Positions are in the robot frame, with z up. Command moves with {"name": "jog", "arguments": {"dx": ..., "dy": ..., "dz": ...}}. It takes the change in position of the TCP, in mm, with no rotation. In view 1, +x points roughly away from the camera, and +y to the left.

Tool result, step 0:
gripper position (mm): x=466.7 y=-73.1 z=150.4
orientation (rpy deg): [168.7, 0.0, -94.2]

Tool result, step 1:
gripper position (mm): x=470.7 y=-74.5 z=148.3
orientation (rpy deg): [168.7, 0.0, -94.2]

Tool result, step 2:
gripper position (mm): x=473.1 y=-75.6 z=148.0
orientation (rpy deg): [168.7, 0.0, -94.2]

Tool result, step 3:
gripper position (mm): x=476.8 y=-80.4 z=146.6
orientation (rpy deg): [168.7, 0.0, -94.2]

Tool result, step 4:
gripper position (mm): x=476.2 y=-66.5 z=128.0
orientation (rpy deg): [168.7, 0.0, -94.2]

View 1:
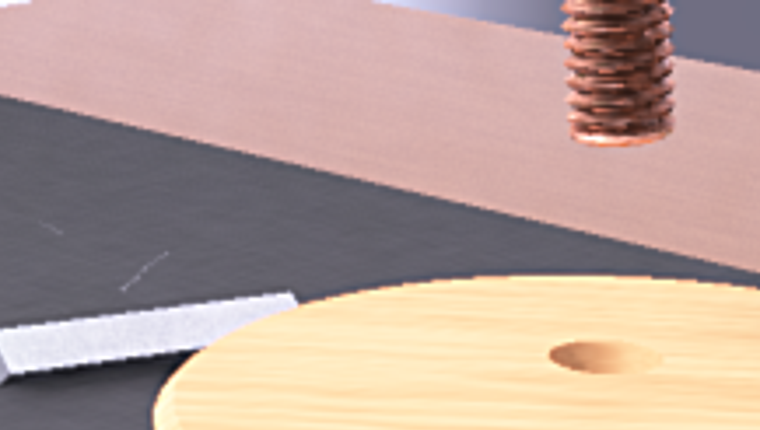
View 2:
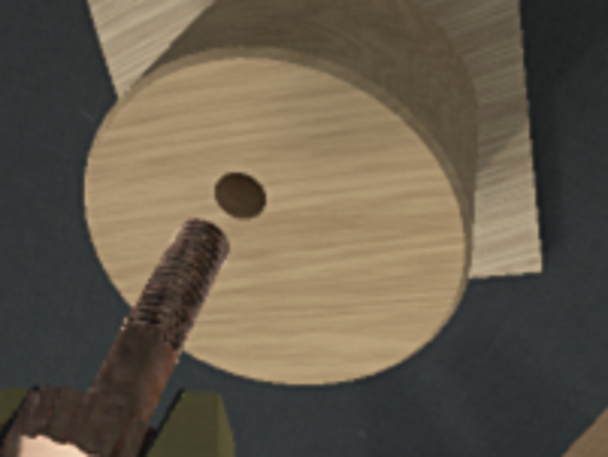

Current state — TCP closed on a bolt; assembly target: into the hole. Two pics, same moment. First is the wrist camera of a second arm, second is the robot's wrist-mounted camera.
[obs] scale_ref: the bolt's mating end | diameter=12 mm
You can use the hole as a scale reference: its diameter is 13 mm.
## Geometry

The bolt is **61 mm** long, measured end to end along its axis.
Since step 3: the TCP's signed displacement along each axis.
x=-0.6 y=13.9 z=-18.6

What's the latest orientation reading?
[168.7, 0.0, -94.2]
